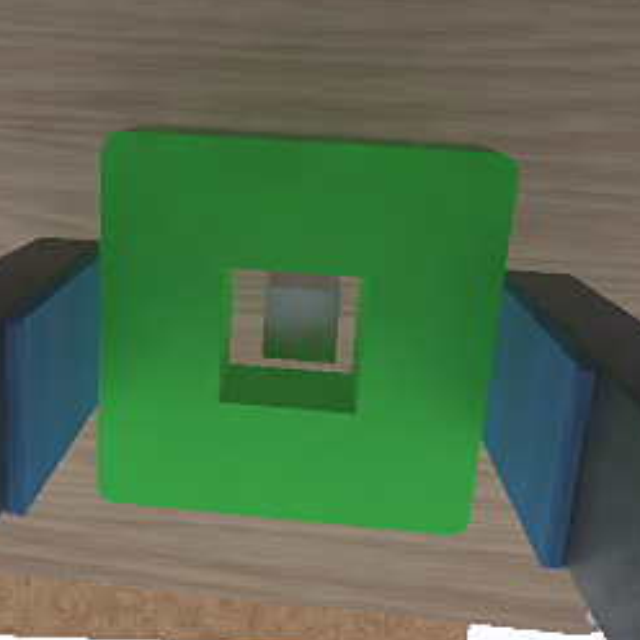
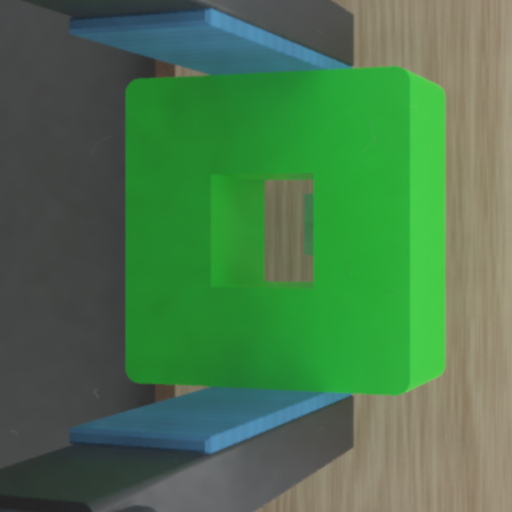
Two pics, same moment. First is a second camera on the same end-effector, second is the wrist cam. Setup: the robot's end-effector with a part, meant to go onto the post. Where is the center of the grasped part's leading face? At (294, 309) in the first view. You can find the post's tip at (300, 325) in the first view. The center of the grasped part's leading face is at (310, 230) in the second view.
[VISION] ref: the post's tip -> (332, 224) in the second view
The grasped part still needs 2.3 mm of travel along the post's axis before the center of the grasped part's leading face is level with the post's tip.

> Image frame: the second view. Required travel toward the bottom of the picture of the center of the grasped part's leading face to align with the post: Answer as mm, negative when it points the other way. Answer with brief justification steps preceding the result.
Leading end at (310, 230), post at (332, 224)
Gap along the axis ≈ 2.3 mm
Pushed straight on, it lands at (317, 230)
Its miss has a component of 6.7 px toward the bottom of the picture
Scale that way ≈ 5.63 px/mm
Offset = 6.7 / 5.63 = 1.2 mm
Answer: -1.2
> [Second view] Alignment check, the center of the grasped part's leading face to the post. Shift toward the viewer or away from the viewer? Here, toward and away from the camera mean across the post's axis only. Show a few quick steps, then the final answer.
The second view: leading end at (310, 230), post at (332, 224)
The first view: leading end at (294, 309), post at (300, 325)
Let g be the gap along the axis, d the offset away from the second view's camera, and s the offset downward in the second view
s ≈ 1.2 mm
In the second view it looks 3.7 mm out along the axis: 0.44 g + 0.9 d - 0.01 s = 3.7
In the first view it looks -2.3 mm out along the axis: 0.27 g - 0.96 d - 0.04 s = -2.3
Solving: g = 2.3 mm, d = 3.0 mm
Answer: toward
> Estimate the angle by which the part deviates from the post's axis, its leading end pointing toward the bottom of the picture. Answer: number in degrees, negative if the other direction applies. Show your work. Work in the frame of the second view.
Leading end at (310, 230)
10 mm back along its center line: (281, 230)
If it were straight, that would be at (281, 230)
The difference has a component of 0.0 px toward the bottom of the picture
At about 6.08 px/mm, that's 0.0 / 6.08 = 0.0 mm
Its back end leans asin(0.0 / 10) = 0° that way
Answer: 0
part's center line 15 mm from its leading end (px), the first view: (291, 339)
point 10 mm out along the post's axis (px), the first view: (300, 345)
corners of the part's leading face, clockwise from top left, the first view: (128, 123), (493, 144), (448, 482), (121, 452)
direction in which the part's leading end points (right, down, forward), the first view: [0.11, -0.26, 0.96]
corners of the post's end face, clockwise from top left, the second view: (304, 193), (361, 193), (361, 255), (304, 254)
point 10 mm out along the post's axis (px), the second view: (305, 223)
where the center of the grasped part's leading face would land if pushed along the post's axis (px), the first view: (294, 305)
